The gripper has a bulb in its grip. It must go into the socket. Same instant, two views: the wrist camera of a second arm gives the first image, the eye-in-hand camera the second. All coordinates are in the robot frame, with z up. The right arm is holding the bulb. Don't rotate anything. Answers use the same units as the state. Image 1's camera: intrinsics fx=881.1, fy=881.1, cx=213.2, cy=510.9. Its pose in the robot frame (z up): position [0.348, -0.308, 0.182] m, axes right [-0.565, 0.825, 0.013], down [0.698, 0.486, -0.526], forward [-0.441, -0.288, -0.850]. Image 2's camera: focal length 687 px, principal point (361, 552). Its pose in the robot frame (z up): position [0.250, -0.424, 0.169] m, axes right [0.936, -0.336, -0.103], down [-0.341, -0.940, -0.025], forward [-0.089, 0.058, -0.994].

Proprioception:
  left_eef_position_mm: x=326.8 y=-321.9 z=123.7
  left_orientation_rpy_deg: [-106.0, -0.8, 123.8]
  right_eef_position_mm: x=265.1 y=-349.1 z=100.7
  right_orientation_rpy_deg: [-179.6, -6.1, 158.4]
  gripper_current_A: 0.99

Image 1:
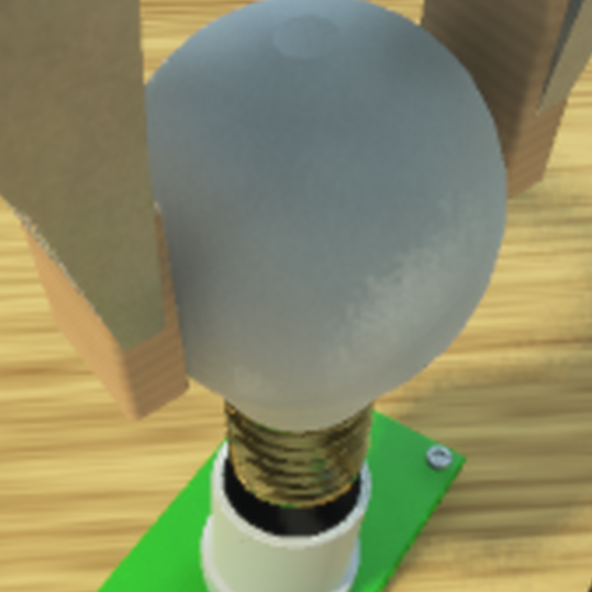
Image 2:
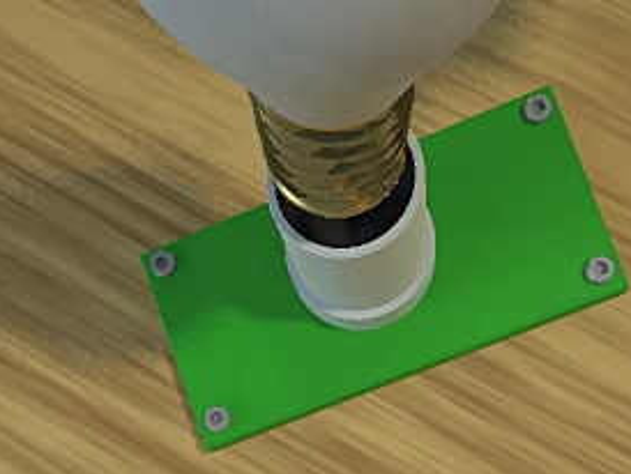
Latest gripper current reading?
0.99 A
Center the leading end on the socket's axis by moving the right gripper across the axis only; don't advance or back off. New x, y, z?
x=265.5 y=-349.2 z=100.7
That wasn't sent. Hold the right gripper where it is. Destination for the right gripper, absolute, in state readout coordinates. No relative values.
x=265.1 y=-349.1 z=100.7
